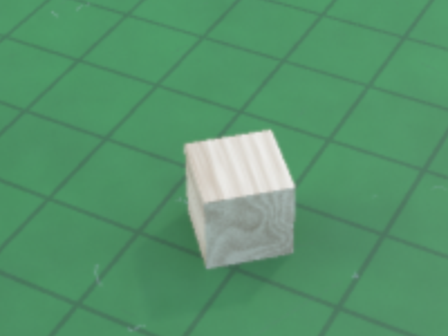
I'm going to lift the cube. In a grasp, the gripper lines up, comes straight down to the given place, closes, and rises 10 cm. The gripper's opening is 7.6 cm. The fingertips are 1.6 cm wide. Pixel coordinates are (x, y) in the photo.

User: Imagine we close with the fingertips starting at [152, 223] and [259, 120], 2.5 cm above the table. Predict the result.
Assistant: It slips out as the fingers close.
